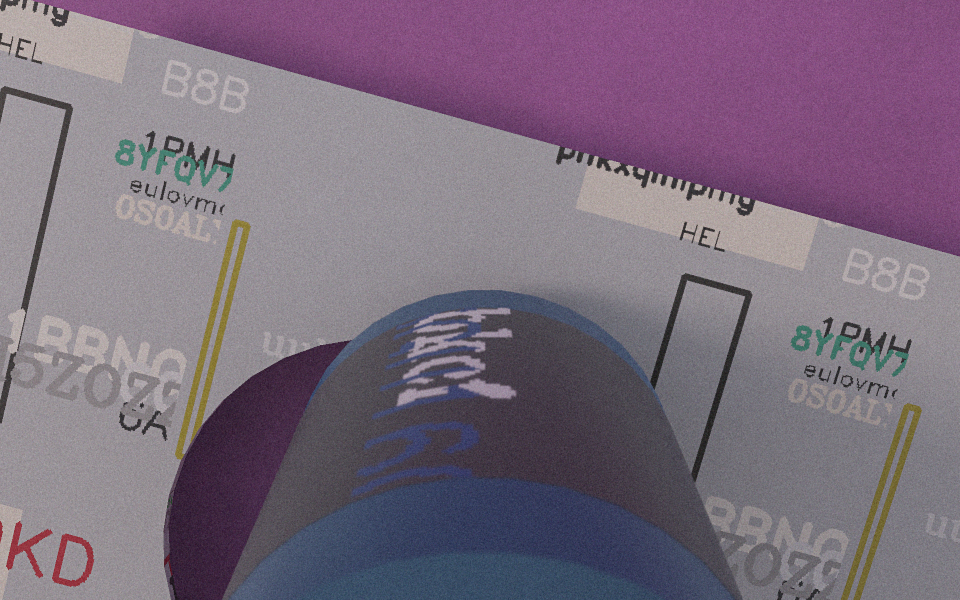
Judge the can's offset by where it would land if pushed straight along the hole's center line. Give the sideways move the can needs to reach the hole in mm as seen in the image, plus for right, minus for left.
-8 mm
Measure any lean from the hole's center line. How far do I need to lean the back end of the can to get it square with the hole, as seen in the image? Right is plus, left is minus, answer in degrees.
-2.2°
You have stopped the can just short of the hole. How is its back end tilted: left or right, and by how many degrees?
Right, 2.2°
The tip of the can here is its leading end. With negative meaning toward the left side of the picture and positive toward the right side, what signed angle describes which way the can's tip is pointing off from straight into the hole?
-2.2°
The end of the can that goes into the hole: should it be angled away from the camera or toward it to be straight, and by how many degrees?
Away from the camera, 8.4°
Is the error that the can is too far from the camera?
No
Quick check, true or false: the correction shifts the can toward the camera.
False
